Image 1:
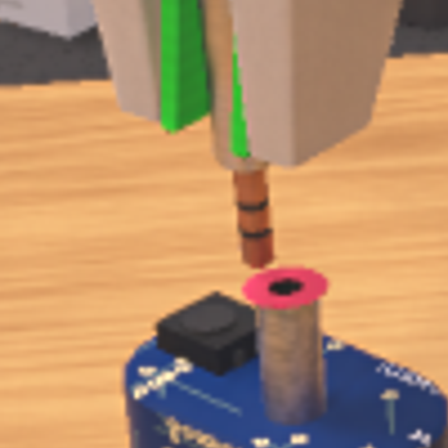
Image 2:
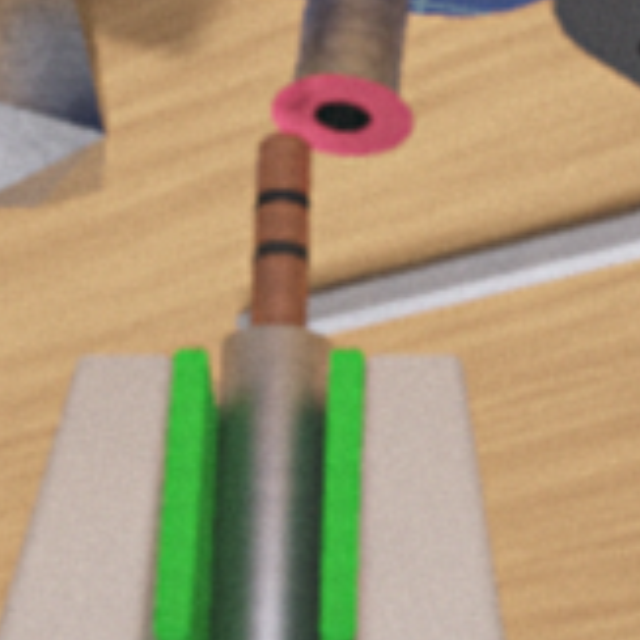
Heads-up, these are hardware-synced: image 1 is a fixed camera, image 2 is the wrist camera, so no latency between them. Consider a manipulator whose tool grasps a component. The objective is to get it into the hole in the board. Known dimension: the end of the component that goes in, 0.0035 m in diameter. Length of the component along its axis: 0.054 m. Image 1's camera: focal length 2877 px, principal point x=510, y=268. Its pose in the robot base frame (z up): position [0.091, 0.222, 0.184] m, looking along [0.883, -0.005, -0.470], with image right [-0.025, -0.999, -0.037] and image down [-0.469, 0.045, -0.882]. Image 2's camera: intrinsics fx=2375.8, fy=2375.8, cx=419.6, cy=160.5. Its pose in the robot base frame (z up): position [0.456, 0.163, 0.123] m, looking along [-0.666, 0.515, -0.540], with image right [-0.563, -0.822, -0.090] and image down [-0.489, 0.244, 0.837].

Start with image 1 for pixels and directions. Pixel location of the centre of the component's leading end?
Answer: x=258, y=262
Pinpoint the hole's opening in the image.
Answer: x=285, y=287
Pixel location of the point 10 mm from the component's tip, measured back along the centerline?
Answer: x=250, y=184
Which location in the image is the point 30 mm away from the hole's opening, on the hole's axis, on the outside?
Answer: x=263, y=26
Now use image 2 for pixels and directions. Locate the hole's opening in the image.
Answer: x=342, y=116
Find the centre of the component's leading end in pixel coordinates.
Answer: x=284, y=139
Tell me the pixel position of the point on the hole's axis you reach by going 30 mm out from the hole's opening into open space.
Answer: x=285, y=554
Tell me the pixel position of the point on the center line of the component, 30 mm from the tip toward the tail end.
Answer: x=269, y=606
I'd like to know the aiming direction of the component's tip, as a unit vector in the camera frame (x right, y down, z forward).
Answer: [0.00, -0.90, 0.44]
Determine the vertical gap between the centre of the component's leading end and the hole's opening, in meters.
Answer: 0.0021 m
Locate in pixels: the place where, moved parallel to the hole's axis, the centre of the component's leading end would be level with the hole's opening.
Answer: x=288, y=112
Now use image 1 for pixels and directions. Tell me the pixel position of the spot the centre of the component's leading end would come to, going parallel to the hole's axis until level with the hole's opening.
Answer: x=260, y=279
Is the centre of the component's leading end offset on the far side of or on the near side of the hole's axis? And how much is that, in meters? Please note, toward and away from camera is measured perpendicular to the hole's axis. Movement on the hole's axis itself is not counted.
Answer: far side, 0.0022 m
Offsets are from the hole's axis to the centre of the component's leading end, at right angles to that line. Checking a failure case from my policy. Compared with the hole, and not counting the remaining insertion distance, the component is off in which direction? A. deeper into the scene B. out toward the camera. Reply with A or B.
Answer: A
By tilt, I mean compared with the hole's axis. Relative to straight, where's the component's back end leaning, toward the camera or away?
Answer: It's leaning toward the camera.
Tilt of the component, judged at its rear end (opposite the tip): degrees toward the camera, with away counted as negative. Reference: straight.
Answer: 8°
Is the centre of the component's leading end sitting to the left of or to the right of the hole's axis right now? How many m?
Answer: left, 0.0026 m
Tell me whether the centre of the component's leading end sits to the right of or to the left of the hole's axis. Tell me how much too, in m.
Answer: left, 0.0026 m
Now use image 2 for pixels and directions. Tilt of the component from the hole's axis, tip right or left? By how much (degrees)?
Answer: left, 6°
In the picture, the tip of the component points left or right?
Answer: left
